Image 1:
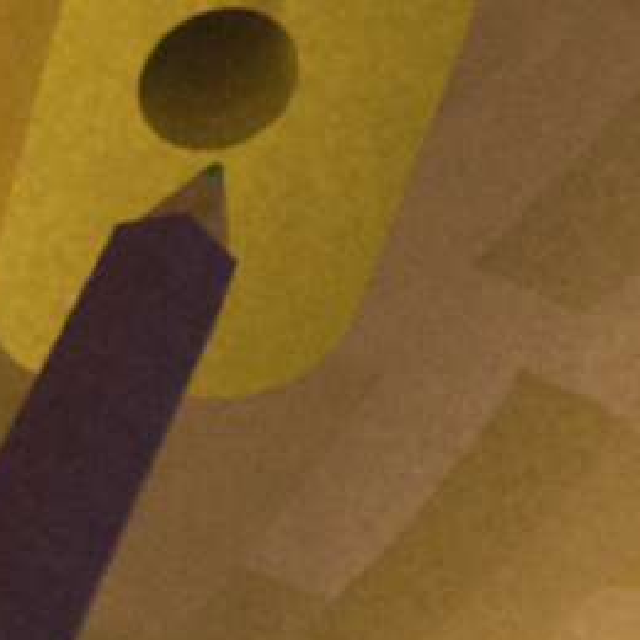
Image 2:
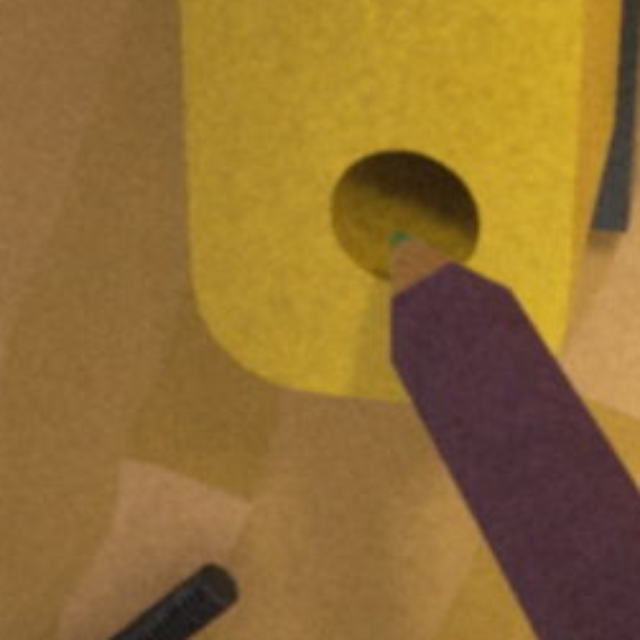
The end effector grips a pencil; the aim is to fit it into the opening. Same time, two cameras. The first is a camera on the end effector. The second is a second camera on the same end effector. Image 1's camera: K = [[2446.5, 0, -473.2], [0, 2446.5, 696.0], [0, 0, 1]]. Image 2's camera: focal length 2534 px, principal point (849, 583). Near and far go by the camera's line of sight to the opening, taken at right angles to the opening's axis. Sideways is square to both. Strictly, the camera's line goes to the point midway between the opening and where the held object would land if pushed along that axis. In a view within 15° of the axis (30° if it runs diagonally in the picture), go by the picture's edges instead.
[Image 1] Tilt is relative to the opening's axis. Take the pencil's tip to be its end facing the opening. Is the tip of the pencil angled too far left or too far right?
Too far right
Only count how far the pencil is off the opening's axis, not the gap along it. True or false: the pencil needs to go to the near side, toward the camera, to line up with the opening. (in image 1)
True
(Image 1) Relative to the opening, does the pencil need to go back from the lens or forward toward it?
Forward toward the lens, 2 mm.
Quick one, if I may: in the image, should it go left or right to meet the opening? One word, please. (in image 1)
right
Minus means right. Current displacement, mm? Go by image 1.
2 mm
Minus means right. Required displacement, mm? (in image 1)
-2 mm
